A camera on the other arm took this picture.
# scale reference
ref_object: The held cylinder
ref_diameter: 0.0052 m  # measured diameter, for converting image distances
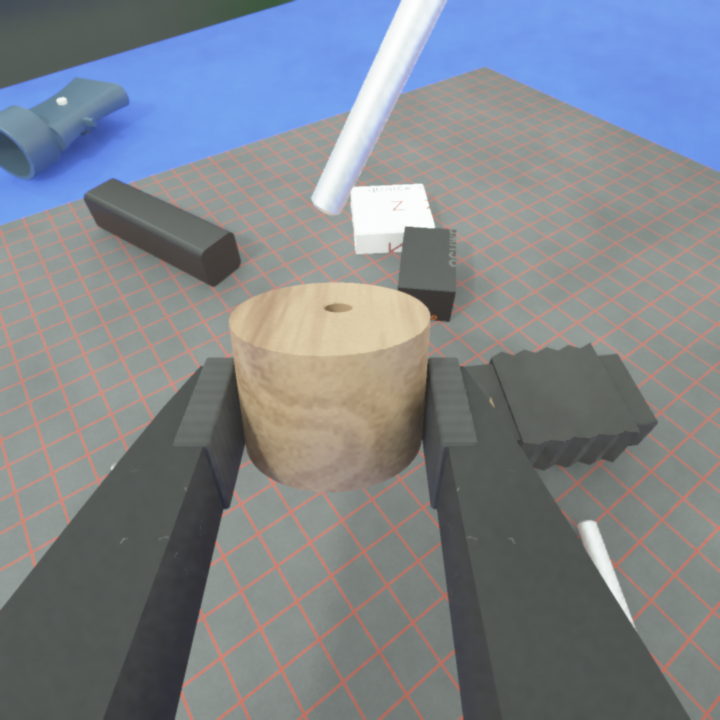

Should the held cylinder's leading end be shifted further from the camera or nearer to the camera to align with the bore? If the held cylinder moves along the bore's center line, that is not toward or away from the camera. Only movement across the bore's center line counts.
Further
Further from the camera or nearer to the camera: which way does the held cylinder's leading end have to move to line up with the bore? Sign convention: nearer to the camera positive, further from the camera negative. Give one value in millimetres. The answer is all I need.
-6.2
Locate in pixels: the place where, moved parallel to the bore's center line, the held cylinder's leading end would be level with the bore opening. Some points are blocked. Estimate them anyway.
(328, 319)
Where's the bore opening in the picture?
(338, 306)
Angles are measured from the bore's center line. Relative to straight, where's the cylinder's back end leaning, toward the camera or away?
It's leaning toward the camera.
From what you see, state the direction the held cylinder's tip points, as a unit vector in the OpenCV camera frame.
[-0.47, 0.74, 0.49]
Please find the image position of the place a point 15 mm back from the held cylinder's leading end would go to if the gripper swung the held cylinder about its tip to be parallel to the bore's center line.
(320, 103)
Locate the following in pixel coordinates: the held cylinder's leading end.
(324, 208)
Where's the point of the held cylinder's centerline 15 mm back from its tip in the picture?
(368, 117)
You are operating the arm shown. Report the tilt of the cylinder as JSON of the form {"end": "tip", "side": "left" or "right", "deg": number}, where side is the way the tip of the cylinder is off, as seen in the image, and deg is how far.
{"end": "tip", "side": "left", "deg": 27}
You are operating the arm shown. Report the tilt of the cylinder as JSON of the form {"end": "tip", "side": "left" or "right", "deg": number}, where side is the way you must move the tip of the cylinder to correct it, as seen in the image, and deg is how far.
{"end": "tip", "side": "right", "deg": 27}
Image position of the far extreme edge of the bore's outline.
(338, 302)
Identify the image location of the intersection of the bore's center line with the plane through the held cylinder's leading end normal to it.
(335, 203)
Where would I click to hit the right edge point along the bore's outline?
(352, 306)
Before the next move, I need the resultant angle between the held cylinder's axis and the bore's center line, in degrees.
29°
